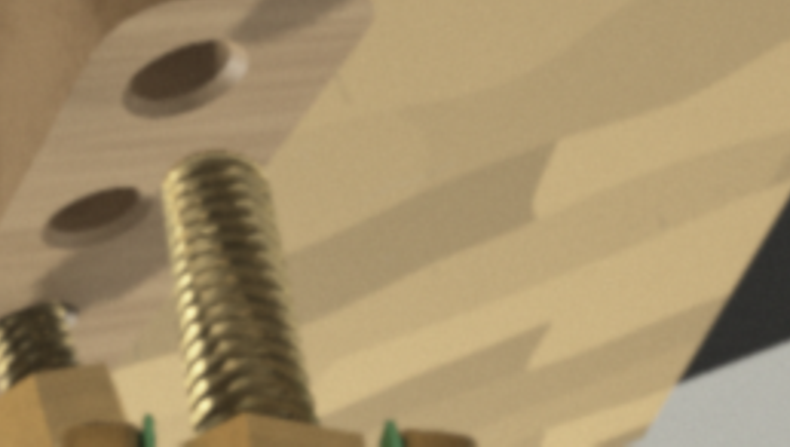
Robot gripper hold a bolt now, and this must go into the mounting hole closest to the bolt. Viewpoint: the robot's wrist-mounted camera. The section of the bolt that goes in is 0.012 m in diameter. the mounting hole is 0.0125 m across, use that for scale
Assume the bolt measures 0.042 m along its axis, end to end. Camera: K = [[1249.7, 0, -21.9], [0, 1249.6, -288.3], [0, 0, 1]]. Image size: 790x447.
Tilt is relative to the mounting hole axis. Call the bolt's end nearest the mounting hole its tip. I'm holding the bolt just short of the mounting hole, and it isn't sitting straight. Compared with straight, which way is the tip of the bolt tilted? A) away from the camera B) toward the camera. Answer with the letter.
A

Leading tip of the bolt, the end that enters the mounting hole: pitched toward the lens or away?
Away

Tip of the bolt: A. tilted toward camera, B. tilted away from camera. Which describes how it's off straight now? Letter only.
B

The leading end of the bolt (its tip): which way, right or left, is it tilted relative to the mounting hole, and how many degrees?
Right, 12°

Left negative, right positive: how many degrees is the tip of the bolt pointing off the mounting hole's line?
12°

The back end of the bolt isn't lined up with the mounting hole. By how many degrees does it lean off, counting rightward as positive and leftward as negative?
-12°

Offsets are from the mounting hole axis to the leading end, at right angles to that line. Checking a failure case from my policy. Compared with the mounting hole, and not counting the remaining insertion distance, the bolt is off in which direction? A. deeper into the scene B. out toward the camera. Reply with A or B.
A

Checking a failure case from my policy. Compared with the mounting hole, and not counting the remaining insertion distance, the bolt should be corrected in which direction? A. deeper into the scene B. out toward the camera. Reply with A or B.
B

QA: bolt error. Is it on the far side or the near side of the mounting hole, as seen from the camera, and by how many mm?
Far side, 4.5 mm

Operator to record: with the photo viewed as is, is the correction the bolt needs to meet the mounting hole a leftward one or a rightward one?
Rightward

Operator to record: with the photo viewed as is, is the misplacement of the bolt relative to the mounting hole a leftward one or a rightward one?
Leftward
